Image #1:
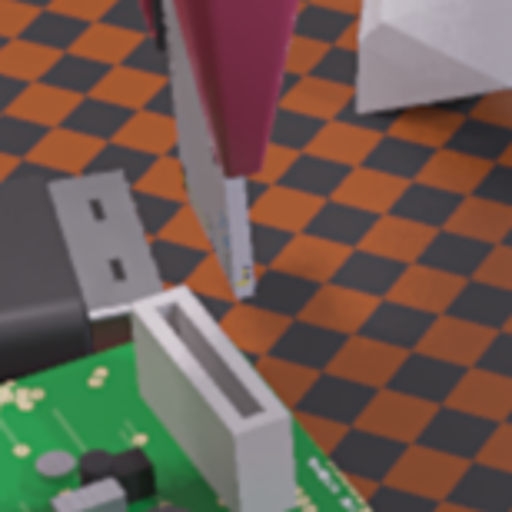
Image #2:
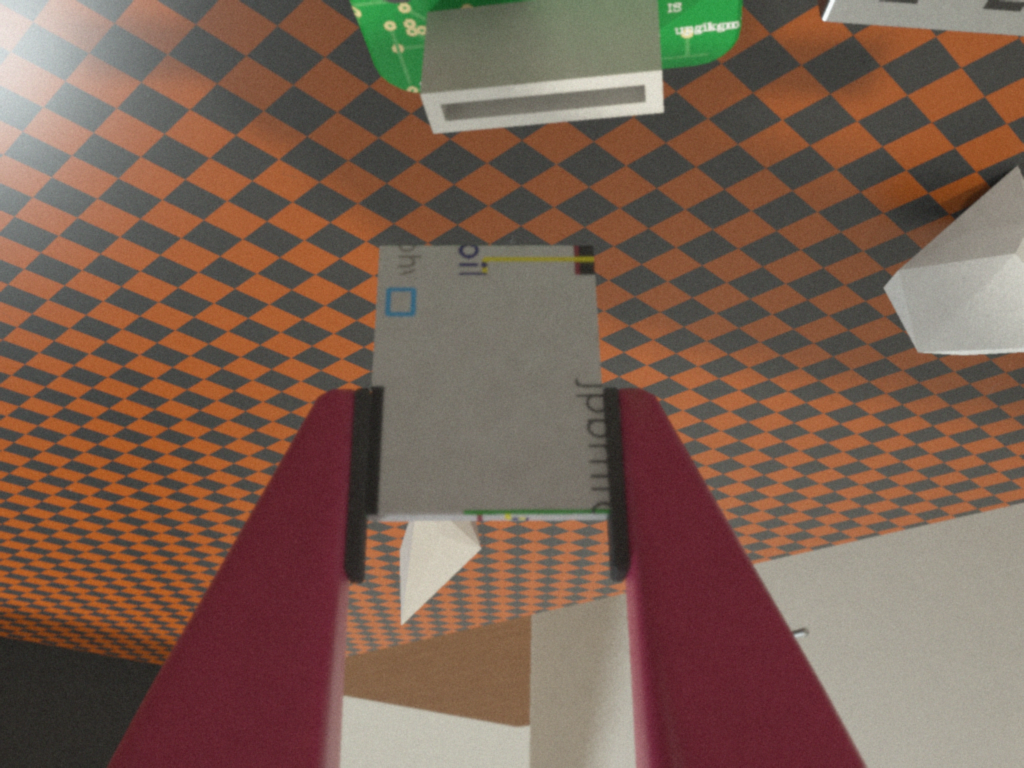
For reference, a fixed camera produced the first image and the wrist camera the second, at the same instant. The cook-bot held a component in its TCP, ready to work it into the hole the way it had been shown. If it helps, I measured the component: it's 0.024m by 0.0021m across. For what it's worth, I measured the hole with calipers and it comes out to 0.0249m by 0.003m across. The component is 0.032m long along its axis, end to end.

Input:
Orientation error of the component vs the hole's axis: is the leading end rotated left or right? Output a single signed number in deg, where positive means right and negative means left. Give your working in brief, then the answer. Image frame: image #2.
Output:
Leading end at (486,250)
30 mm back along its center line: (487,498)
If it were straight, that would be at (475,499)
The difference has a component of 11.6 px right
At about 10.04 px/mm, that's 11.6 / 10.04 = 1.2 mm
Its rear end leans asin(1.2 / 30) = 2° that way, so its leading end points left
Answer: -2
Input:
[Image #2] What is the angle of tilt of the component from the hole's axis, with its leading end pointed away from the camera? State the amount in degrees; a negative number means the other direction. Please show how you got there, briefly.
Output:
Leading end at (486,250)
30 mm back along its center line: (487,498)
If it were straight, that would be at (475,499)
The difference has a component of 0.6 px closer to the camera
At about 3.58 px/mm, that's 0.6 / 3.58 = 0.2 mm
Its rear end leans asin(0.2 / 30) = 0° that way
Answer: 0
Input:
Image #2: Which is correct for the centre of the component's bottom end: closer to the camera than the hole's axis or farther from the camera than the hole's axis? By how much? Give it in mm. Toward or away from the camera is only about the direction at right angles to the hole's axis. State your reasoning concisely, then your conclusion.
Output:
Image #2: leading end at (486,250), hole at (542,103)
Image #1: leading end at (218,241), hole at (208,358)
Let g be the gap along the axis, d the offset away from image #2's camera, and s the offset to the right in image #2
s ≈ -6.1 mm
In image #2 it looks 16.1 mm out along the axis: 0.73 g + 0.68 d + 0.02 s = 16.1
In image #1 it looks 2.3 mm across the axis (right is positive): 0.98 d - 0.21 s = 2.3
Solving: g = 21.3 mm, d = 1.0 mm
Answer: farther, 1.0 mm
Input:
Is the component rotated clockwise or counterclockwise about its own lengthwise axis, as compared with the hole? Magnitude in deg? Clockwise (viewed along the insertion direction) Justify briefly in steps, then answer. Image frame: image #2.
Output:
Across its leading end, its midline runs from (380,250) to (592,250)
Matched to the hole, that would run from (383,260) to (592,238)
So it's rolled about 10° clockwise
Answer: clockwise, 10°
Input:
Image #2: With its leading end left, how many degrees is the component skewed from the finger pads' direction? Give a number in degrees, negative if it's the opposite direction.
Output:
0
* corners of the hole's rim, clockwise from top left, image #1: (152,307), (176,299), (266,411), (242,419)
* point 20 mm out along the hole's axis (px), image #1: (196,221)
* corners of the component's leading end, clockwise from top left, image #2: (379,244), (593,244), (591,255), (381,255)
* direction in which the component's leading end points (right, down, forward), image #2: [-0.01, -0.89, 0.46]
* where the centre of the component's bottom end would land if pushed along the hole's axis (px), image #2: (492,108)
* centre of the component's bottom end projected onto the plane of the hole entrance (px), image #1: (231,386)
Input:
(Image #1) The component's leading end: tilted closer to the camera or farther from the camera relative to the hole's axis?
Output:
closer
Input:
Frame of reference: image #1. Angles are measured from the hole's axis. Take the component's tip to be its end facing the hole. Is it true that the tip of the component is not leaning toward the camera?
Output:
No
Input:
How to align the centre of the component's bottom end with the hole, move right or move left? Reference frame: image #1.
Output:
left
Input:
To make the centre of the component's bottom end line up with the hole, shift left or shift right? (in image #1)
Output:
left
